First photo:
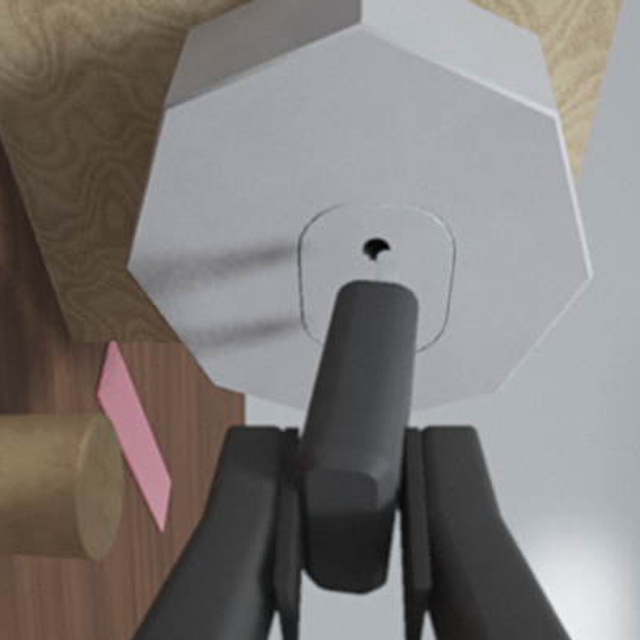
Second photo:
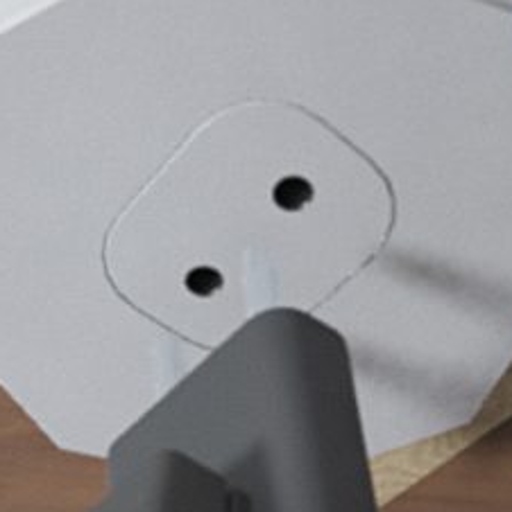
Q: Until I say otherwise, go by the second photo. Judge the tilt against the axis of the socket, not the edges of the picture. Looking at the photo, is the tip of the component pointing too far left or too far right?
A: It's pointing too far left.
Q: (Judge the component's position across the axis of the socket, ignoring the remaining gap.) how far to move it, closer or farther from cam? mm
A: closer, 2 mm
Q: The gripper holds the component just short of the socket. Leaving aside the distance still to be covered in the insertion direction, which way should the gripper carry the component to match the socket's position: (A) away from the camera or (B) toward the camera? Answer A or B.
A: B
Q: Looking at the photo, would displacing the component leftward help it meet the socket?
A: No
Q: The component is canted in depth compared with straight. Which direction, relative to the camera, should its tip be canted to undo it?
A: Away from the camera
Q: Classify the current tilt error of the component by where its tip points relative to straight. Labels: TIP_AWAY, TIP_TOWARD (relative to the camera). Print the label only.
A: TIP_TOWARD
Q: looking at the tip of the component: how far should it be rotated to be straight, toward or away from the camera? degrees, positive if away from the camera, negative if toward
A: +5°
